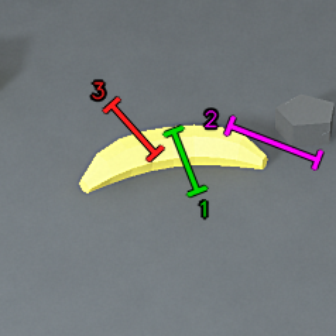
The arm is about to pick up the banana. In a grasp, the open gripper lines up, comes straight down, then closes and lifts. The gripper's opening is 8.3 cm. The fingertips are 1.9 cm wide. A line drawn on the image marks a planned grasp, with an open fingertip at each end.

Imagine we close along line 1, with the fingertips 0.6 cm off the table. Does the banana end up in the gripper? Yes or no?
Yes
